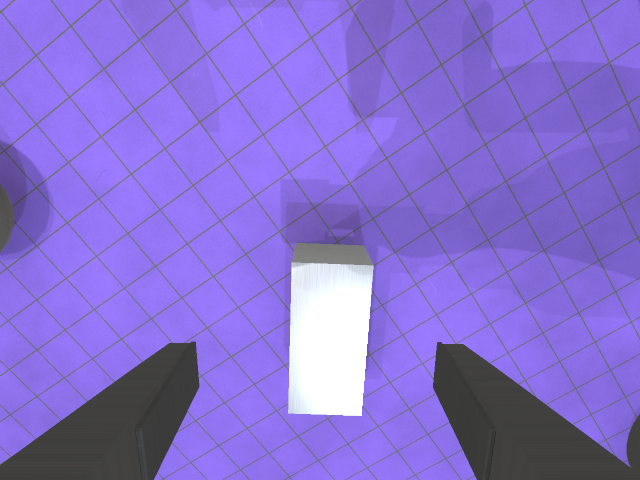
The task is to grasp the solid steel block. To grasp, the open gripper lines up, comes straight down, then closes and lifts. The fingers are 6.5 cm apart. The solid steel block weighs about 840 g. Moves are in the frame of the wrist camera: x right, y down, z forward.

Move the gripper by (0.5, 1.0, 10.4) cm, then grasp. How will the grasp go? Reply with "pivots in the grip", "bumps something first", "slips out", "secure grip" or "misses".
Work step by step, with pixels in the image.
Open fingertips: (268, 318) and (384, 319)
Their height above the table: 0.8 cm
Way in: clear.
The fingers overlap it by 2.7 cm from their tips.
Width at the pads: 3.7 cm
Once gripped, the pads press on it head-on.
Weight: about 840 g
Center of mass: (327, 326), 0.1 cm horizontally from the middle of where it's gripped
The pads can hold that.
Answer: secure grip

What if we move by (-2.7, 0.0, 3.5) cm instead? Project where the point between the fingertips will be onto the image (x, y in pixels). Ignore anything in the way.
(244, 332)

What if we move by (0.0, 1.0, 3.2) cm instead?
(317, 361)

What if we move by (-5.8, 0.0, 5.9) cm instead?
(183, 318)

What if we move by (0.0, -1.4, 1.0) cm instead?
(316, 307)

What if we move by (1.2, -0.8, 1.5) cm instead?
(354, 323)

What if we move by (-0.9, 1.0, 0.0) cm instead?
(282, 400)
